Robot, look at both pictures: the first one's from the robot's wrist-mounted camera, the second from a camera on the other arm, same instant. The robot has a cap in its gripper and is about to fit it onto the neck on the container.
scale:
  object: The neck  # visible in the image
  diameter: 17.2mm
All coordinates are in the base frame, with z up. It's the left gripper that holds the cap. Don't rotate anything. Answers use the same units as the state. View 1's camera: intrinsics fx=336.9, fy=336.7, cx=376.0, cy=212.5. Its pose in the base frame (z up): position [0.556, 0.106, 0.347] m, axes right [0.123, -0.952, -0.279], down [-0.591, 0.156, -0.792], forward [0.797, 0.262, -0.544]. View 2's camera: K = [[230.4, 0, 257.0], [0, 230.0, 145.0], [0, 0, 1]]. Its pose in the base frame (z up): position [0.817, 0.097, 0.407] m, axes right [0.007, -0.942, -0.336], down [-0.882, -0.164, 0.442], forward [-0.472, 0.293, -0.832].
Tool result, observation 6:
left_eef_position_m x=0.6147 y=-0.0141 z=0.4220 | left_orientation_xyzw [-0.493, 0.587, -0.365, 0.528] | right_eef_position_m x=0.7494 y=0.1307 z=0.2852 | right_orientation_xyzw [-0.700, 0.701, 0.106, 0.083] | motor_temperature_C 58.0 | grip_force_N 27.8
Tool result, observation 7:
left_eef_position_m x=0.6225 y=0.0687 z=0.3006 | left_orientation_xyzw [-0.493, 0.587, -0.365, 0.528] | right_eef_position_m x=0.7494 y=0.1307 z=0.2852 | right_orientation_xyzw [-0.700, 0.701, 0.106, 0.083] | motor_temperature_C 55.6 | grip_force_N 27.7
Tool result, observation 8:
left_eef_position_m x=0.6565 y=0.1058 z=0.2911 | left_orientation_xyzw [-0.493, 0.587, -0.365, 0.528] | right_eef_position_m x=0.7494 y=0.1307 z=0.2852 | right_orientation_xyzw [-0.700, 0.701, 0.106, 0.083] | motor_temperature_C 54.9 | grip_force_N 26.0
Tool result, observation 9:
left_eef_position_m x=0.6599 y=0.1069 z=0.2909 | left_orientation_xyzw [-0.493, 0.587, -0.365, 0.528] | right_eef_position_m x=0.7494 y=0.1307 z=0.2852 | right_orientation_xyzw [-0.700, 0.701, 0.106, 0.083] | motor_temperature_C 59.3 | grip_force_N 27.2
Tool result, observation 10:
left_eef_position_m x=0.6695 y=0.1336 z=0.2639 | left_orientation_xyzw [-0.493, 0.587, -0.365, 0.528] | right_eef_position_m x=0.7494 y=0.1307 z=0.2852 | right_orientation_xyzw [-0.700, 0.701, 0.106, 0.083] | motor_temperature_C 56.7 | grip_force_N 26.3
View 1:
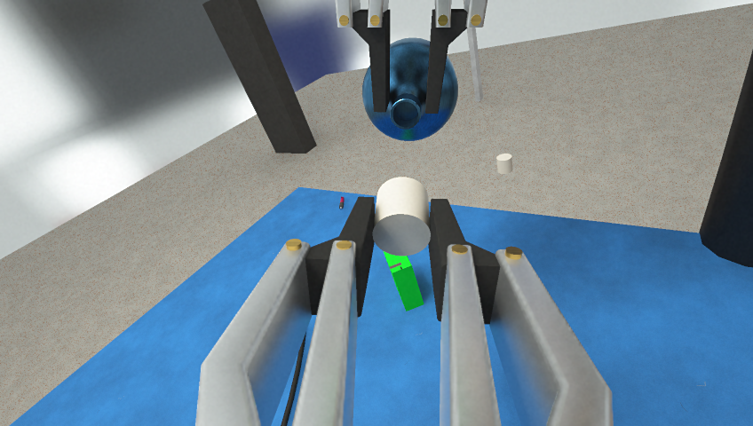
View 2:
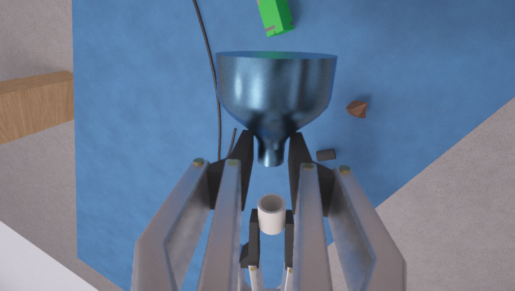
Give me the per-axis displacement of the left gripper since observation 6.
x=0.0548 y=0.1477 z=-0.1581
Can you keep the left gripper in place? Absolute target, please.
x=0.6695 y=0.1336 z=0.2639
